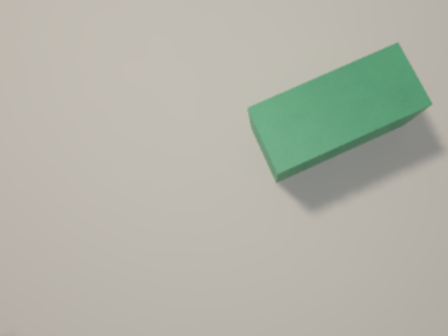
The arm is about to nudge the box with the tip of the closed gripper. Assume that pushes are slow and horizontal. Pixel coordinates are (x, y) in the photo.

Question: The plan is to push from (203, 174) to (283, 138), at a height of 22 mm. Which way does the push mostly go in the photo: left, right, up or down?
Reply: right

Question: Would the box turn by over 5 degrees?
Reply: No.
